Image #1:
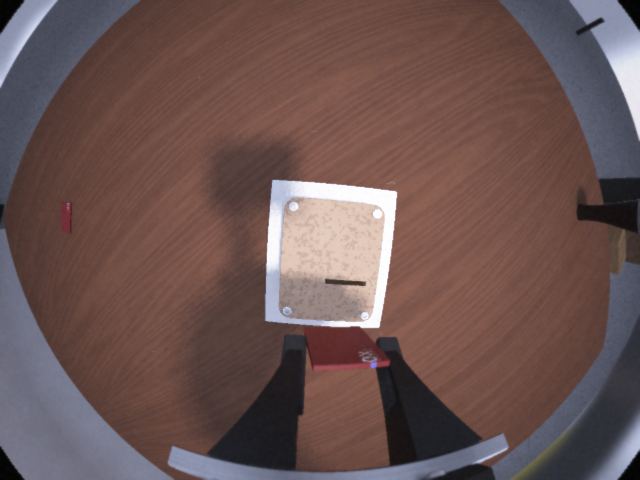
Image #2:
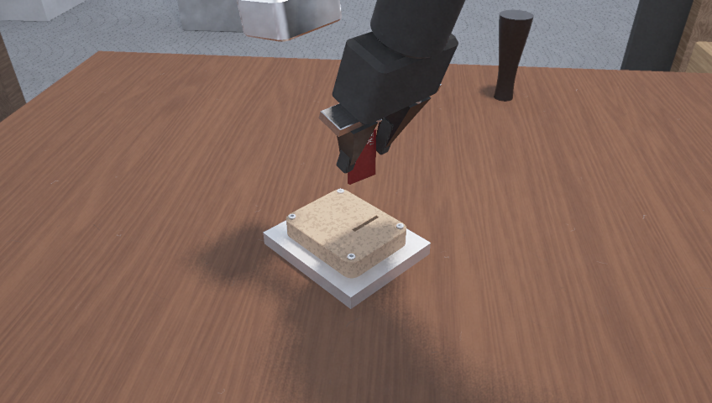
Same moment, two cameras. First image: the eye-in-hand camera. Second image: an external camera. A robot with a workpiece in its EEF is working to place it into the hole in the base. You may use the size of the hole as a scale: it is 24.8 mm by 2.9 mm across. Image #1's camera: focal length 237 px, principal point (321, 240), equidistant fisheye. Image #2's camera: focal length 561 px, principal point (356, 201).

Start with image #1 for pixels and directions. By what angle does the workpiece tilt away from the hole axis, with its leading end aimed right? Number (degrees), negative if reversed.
-8

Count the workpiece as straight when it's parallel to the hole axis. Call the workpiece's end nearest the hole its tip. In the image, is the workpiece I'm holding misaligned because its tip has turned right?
No

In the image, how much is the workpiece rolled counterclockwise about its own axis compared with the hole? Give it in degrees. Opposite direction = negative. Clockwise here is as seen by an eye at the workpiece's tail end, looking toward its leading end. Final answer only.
1

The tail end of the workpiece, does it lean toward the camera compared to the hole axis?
yes

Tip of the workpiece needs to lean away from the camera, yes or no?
No

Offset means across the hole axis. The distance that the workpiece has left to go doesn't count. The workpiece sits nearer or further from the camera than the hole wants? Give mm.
Further, 2 mm.

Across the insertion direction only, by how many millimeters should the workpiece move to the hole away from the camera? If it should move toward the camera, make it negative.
-2 mm

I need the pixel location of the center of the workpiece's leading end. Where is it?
(332, 328)

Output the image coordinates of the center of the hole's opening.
(345, 282)

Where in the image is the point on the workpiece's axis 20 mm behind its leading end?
(343, 349)

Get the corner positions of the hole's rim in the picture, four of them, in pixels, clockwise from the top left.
(325, 279), (366, 281), (365, 286), (325, 283)

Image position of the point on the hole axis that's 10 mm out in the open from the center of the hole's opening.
(348, 288)

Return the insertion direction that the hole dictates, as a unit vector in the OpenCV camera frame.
[-0.03, -0.12, 0.99]

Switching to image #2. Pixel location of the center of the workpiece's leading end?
(361, 179)

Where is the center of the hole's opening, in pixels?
(365, 223)

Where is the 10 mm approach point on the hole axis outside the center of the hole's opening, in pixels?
(365, 211)

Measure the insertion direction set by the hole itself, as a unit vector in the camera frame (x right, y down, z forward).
[0.00, 0.82, 0.57]

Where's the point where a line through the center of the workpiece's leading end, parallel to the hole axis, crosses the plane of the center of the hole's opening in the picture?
(361, 234)

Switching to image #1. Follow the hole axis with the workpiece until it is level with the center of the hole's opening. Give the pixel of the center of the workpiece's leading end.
(326, 292)

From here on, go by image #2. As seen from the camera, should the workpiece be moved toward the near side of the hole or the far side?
far
